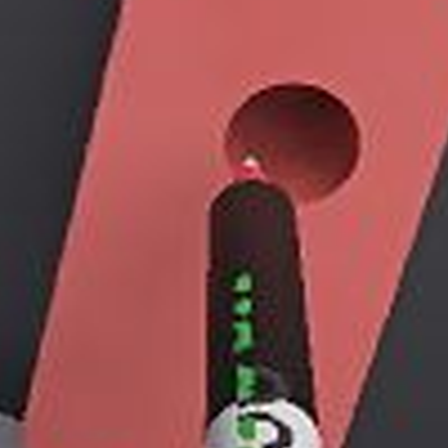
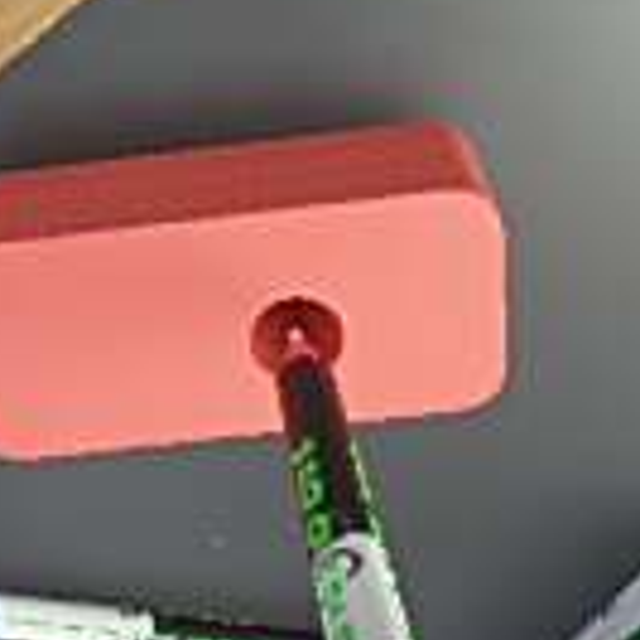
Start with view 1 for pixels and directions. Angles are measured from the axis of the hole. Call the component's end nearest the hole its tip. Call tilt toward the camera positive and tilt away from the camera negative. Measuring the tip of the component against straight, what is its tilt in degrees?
-4°
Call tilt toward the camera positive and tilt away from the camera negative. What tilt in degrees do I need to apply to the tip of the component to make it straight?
+4°
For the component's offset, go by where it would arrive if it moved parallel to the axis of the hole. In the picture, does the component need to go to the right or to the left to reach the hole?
It needs to go to the right.
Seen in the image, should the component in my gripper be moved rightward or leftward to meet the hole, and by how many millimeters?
Rightward, 5.1 mm
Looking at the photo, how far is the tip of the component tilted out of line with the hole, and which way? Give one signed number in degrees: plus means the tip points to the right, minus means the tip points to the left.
-2°
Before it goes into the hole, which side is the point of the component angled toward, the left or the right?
It's angled toward the left.
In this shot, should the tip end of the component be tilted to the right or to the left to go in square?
It should be tilted to the right.
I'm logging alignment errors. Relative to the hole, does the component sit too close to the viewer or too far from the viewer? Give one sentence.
It sits too close to the viewer.
